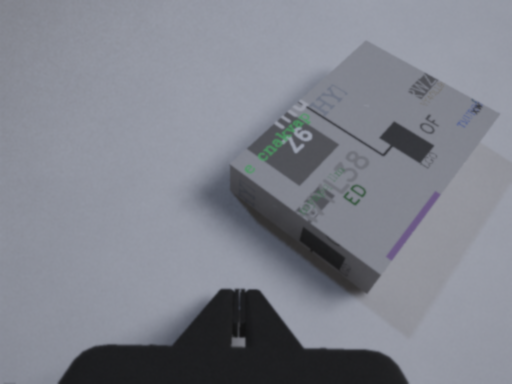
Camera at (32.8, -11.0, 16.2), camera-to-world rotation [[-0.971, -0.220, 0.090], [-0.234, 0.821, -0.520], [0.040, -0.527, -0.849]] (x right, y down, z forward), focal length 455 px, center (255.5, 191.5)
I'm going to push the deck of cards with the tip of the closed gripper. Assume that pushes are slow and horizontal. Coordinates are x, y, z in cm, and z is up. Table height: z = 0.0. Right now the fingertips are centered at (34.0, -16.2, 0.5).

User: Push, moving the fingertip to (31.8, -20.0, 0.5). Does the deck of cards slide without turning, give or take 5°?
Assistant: Yes
